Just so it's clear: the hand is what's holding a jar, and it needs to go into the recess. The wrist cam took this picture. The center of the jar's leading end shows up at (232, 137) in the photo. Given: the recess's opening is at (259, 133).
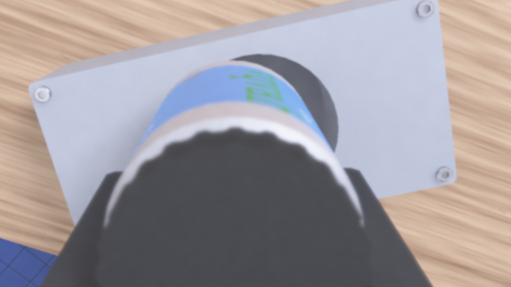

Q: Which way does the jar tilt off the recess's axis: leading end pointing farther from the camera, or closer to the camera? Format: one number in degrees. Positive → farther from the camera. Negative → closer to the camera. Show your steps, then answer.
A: Leading end at (232, 137)
50 mm back along its center line: (233, 187)
If it were straight, that would be at (233, 187)
The difference has a component of 0.1 px closer to the camera
At about 3.3 px/mm, that's 0.1 / 3.3 = 0.0 mm
Its rear end leans asin(0.0 / 50) = 0° that way
Answer: 0
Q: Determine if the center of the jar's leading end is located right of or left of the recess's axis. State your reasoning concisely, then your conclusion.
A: Leading end at (232, 137), recess at (259, 133)
Gap along the axis ≈ 23.2 mm
Pushed straight in, it lands at (232, 121)
Its miss has a component of 25.7 px left
Scale that way ≈ 2.42 px/mm
Offset = 25.7 / 2.42 = 10.6 mm
Answer: Left
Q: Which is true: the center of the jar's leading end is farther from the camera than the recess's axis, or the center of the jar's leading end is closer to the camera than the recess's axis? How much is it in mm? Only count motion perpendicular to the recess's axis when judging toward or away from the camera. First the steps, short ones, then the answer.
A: Leading end at (232, 137), recess at (259, 133)
Gap along the axis ≈ 23.2 mm
Pushed straight in, it lands at (232, 121)
Its miss has a component of 14.3 px closer to the camera
Scale that way ≈ 2.33 px/mm
Offset = 14.3 / 2.33 = 6.1 mm
Answer: 6.1 mm closer
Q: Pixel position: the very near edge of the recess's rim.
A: (251, 54)
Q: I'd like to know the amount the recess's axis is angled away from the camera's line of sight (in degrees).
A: 16
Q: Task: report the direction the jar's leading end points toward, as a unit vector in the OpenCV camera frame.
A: [-0.01, -0.29, 0.96]
